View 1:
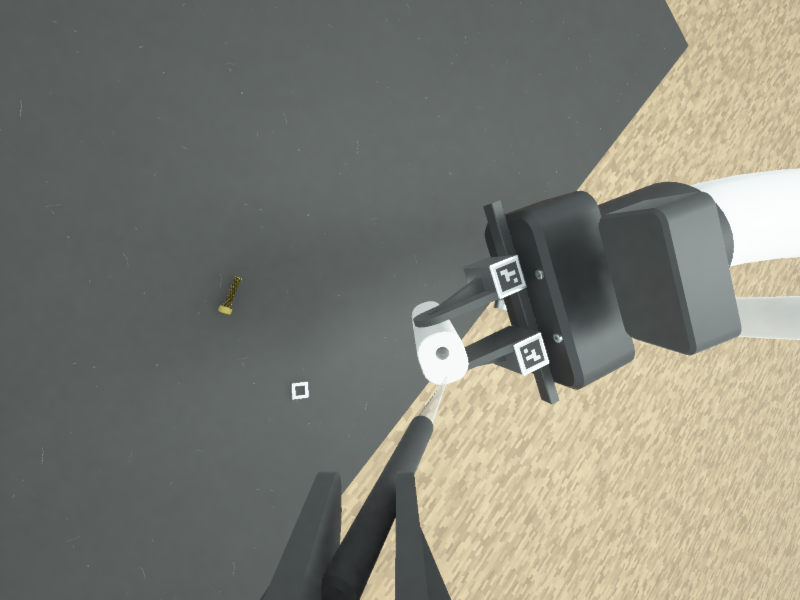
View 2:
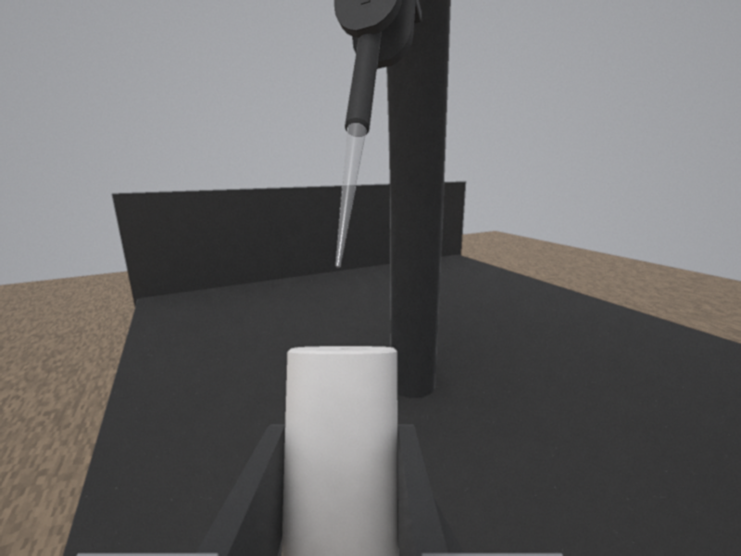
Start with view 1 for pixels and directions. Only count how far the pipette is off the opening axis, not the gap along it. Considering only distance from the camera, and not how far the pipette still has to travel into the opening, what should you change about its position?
Move it closer to the camera

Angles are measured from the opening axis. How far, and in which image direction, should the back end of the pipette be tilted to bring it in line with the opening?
15.5° to the right

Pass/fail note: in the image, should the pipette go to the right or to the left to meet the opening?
To the right

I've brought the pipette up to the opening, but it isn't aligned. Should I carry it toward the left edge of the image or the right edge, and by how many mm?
The right edge, 1.6 mm

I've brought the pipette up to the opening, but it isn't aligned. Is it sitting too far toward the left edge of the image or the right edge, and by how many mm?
The left edge, 1.6 mm
